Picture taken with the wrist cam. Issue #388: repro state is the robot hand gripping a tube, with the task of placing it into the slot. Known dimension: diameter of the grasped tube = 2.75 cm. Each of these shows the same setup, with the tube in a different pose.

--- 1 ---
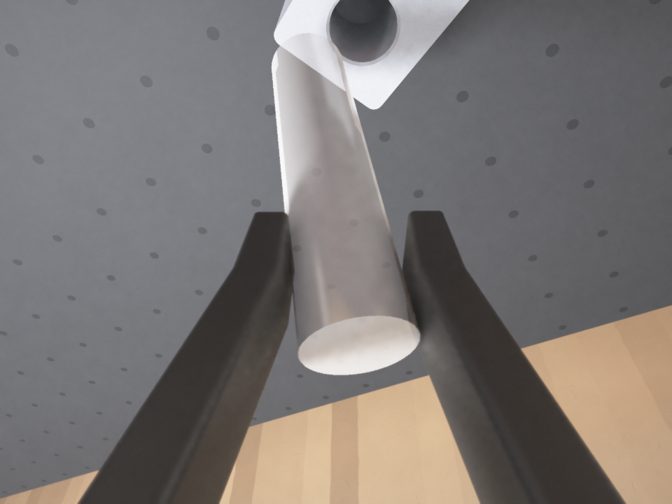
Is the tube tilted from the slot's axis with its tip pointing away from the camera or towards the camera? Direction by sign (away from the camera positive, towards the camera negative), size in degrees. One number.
-8

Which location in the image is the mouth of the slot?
(363, 28)

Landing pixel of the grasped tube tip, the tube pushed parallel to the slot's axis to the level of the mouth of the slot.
(311, 44)

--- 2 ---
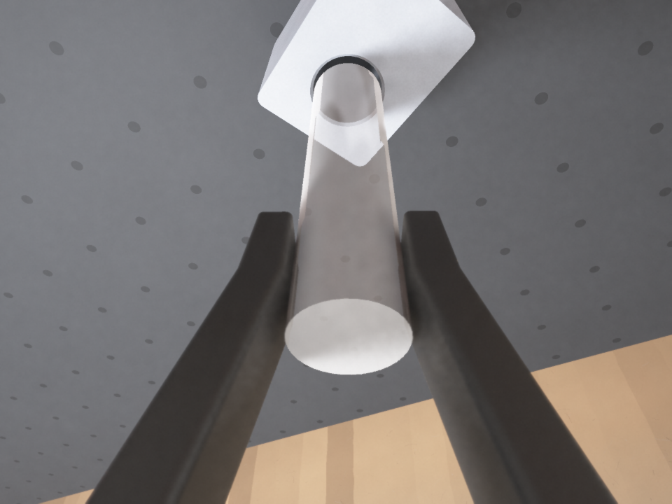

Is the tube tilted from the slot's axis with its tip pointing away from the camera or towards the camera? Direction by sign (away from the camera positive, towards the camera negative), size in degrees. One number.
0

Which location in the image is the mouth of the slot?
(347, 92)

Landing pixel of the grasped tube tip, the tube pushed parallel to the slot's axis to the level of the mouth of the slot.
(347, 92)

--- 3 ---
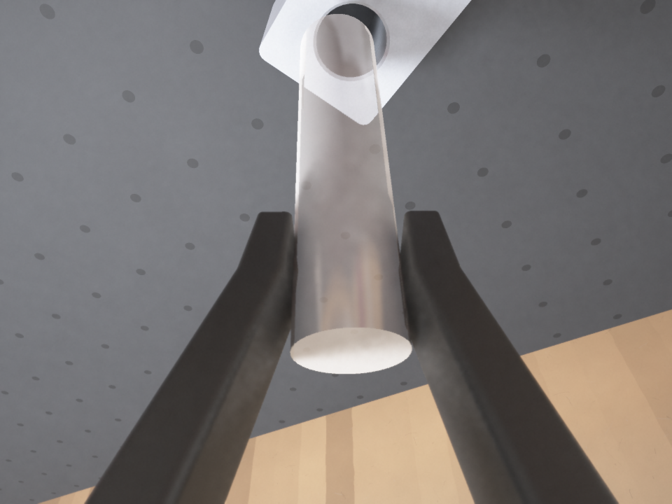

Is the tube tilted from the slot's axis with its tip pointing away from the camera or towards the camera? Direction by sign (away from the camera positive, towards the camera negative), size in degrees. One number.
-13

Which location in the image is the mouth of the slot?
(351, 43)

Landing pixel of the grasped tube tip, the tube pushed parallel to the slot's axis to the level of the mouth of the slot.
(336, 35)

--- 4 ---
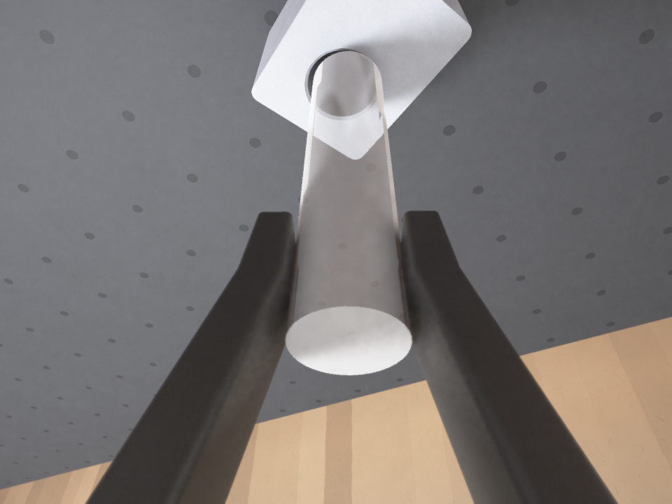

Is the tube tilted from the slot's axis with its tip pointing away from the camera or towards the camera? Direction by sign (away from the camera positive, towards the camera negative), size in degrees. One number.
0

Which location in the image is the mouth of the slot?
(342, 86)

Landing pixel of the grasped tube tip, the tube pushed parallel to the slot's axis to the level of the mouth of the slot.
(347, 80)
